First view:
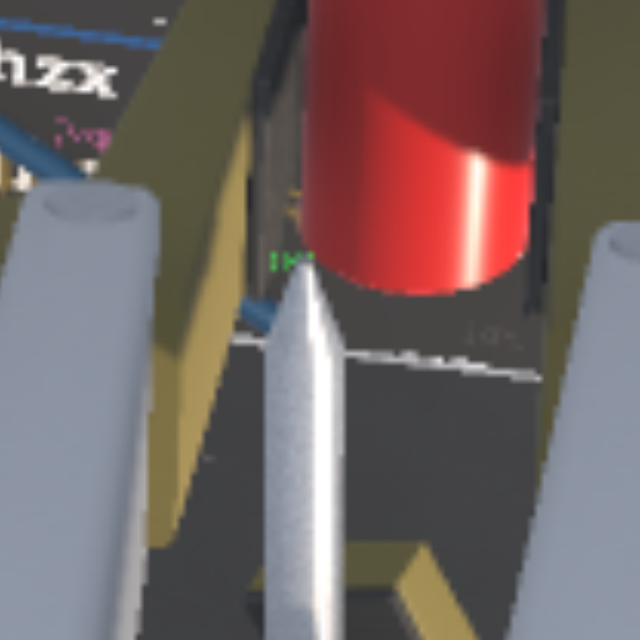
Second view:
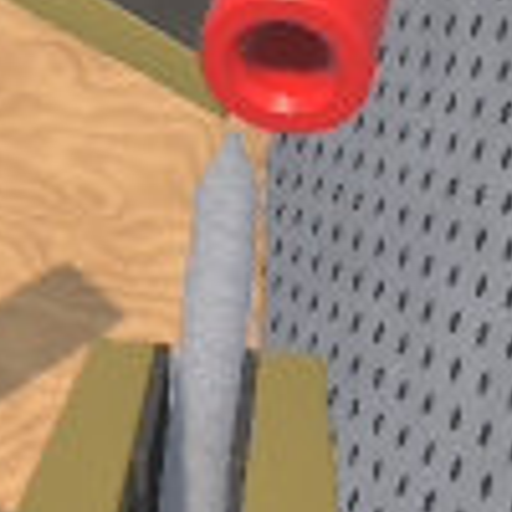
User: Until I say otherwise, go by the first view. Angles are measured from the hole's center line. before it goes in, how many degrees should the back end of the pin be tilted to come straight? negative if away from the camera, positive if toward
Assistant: +7°

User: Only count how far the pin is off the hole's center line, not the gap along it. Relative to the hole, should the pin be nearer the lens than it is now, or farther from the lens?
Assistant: Farther

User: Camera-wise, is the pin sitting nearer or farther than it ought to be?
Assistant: nearer

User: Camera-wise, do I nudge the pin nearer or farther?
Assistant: farther

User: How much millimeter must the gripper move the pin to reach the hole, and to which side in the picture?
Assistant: 7.4 mm to the right
